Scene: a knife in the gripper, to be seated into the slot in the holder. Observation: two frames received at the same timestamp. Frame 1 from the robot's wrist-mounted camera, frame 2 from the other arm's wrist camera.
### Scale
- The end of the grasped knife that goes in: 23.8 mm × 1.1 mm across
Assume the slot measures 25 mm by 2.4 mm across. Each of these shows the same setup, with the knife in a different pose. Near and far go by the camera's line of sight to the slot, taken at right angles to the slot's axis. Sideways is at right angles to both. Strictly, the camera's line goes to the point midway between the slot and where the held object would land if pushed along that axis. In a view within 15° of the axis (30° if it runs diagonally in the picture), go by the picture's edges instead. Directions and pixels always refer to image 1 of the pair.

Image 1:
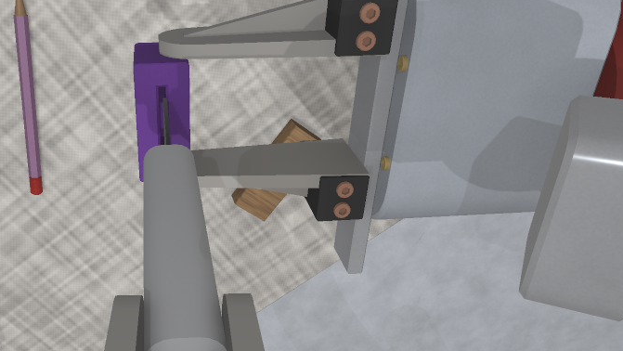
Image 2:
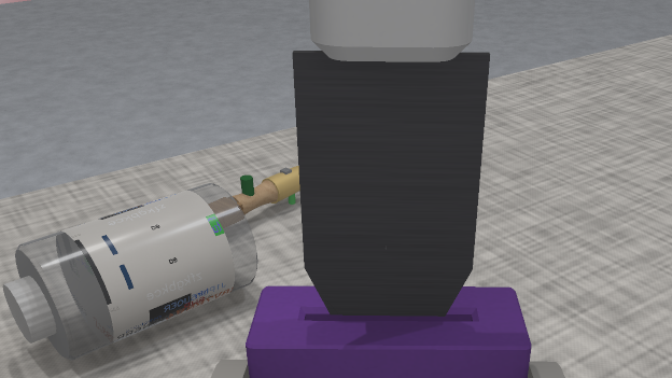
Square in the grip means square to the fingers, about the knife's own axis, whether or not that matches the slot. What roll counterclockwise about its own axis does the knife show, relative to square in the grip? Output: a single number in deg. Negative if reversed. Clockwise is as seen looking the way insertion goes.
0
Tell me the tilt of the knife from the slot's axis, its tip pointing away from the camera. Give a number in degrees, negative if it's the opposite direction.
0
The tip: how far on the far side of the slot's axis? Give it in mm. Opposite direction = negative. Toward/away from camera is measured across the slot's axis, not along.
0.1
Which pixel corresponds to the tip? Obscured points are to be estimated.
(165, 126)
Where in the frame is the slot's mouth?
(163, 125)

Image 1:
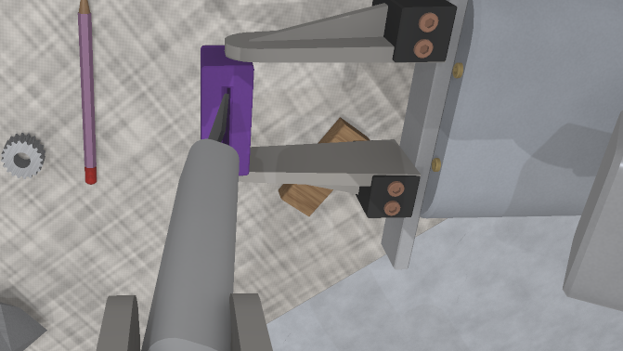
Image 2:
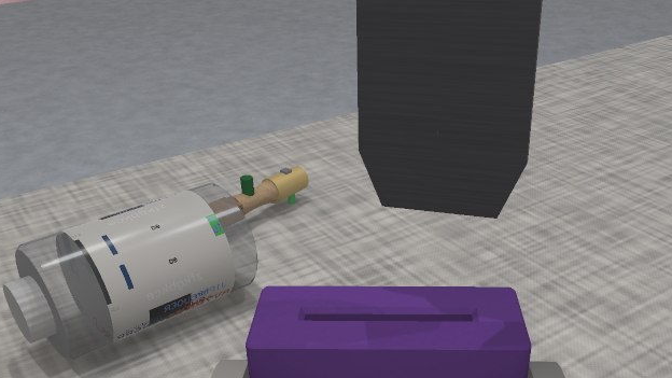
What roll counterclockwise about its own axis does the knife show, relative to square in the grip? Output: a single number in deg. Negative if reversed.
-18
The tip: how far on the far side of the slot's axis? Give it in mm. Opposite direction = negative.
-7.6
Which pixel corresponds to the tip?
(215, 119)
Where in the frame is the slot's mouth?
(226, 124)

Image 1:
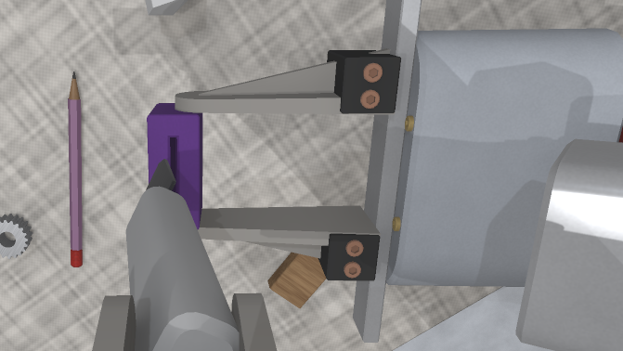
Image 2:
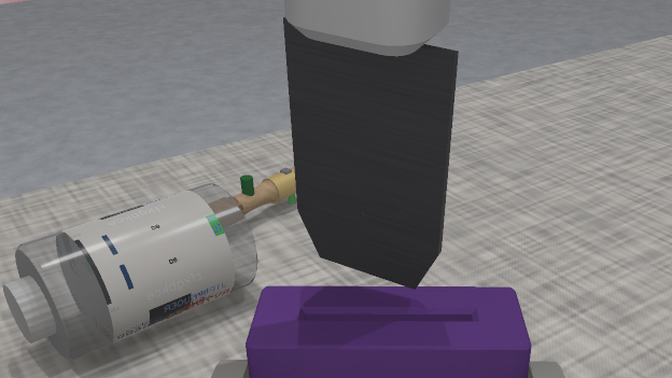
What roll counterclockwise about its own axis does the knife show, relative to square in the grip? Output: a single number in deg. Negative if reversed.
-27
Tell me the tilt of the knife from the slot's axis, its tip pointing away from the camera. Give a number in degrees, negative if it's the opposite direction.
5
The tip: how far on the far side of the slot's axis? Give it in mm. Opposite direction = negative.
6.3
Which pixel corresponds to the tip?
(148, 186)
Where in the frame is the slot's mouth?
(173, 174)

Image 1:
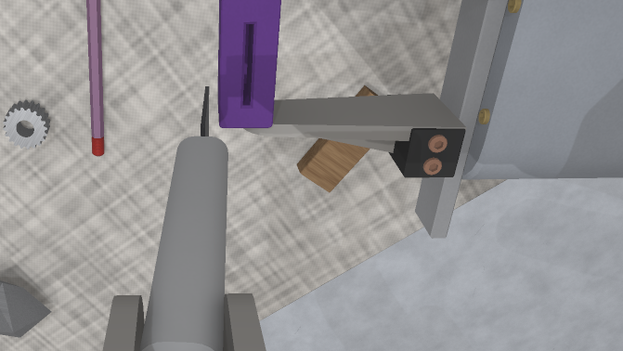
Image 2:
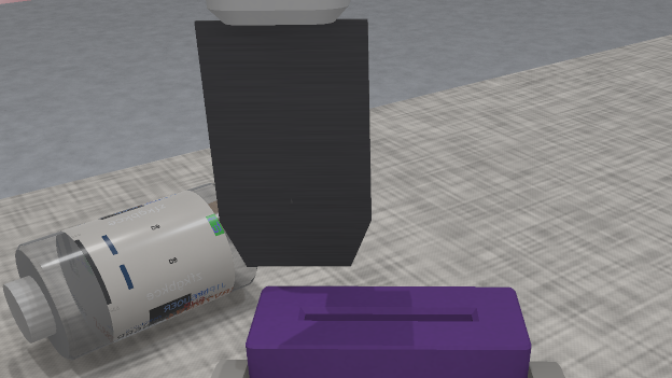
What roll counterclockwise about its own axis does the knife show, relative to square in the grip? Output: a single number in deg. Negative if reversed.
0
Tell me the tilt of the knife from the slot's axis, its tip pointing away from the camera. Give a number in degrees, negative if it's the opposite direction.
0
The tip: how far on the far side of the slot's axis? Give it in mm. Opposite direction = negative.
13.0
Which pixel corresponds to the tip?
(207, 114)
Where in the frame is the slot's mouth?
(248, 67)
